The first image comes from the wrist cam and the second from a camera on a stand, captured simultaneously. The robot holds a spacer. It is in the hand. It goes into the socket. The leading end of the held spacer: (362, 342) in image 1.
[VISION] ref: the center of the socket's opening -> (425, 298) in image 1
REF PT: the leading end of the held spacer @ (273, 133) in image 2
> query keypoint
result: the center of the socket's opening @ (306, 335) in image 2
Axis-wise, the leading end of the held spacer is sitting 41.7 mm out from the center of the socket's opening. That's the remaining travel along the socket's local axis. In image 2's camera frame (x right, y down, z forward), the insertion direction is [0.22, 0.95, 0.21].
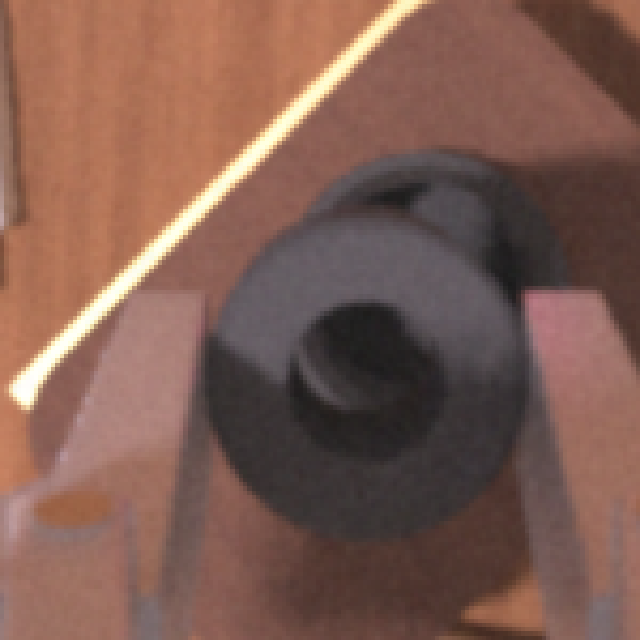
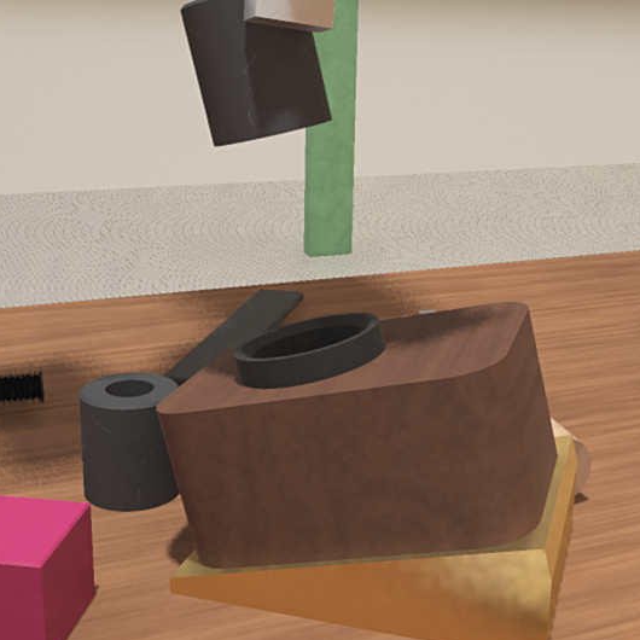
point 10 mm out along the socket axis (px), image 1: (430, 306)
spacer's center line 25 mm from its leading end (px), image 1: (366, 378)
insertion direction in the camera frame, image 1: [-0.01, 0.03, 1.00]
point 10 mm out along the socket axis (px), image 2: (294, 289)
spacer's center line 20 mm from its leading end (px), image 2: (248, 27)
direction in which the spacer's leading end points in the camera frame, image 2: [0.21, 0.95, 0.22]
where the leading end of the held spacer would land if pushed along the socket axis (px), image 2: (323, 339)
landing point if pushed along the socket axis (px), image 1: (355, 302)
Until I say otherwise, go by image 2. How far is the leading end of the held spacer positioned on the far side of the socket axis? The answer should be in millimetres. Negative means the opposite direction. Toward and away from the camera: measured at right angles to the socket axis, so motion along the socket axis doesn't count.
-6.5
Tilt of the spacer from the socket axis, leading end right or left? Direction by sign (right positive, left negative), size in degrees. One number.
0
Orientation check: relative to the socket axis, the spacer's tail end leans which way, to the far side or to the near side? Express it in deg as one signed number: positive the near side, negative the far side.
0
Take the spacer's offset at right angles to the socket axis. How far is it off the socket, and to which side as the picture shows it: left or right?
3.2 mm to the right
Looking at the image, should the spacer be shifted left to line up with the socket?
Yes
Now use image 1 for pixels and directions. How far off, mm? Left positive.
7.3 mm
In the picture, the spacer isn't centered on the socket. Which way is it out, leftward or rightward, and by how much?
Leftward, 7.3 mm
